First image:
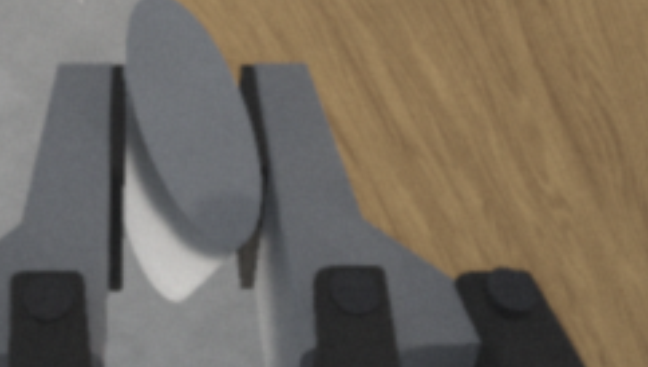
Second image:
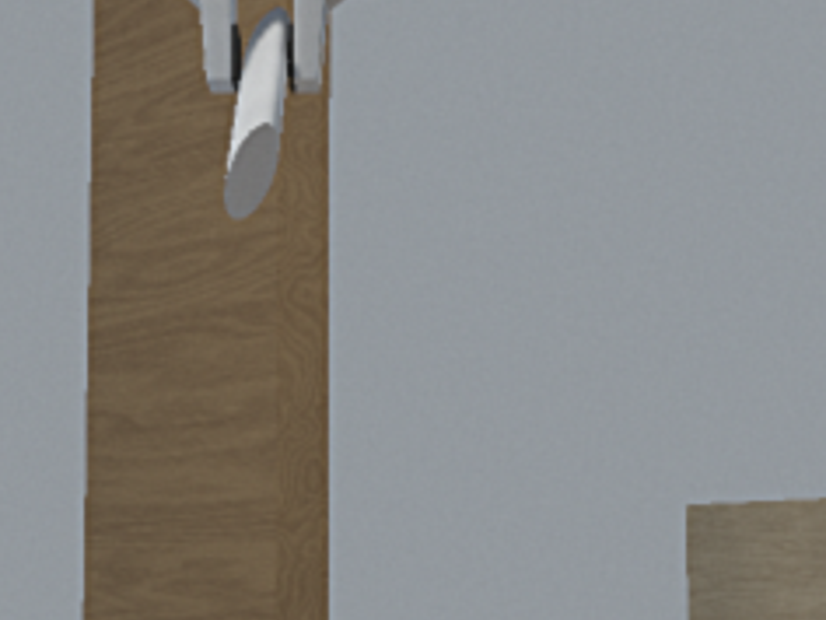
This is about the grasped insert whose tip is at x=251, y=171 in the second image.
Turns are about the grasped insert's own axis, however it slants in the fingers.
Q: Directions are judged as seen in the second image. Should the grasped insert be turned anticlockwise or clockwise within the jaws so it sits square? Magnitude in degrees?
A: 19.5° anticlockwise
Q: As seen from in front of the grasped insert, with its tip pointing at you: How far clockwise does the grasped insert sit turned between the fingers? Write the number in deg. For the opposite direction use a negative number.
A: 19.5
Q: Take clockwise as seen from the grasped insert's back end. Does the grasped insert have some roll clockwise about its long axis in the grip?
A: No
